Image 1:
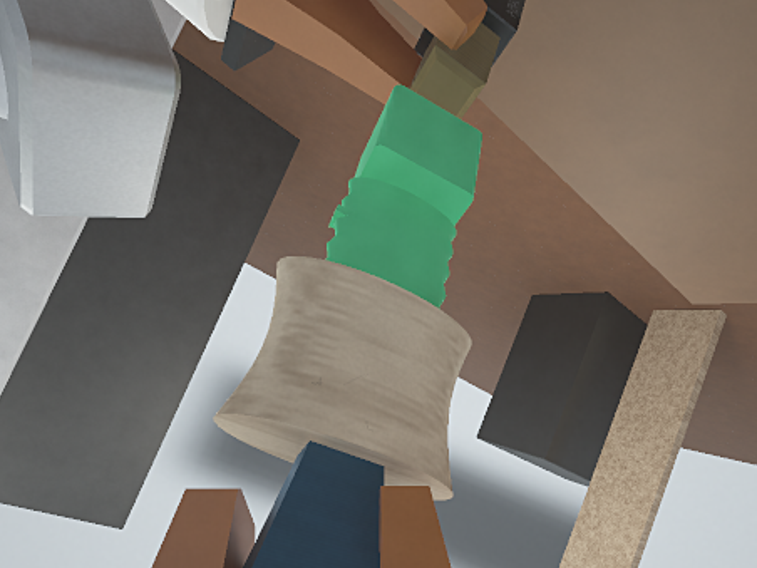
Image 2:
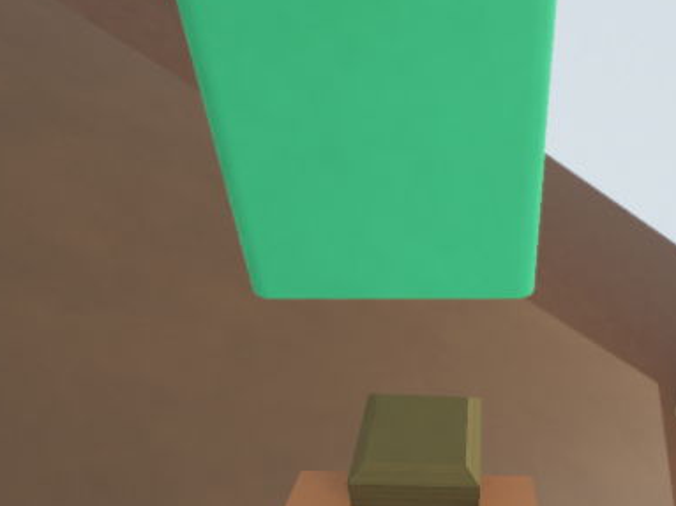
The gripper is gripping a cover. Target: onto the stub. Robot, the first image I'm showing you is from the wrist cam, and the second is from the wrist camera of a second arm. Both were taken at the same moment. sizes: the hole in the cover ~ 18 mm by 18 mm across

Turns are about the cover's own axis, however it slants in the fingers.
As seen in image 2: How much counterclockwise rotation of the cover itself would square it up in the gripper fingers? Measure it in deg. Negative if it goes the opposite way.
21
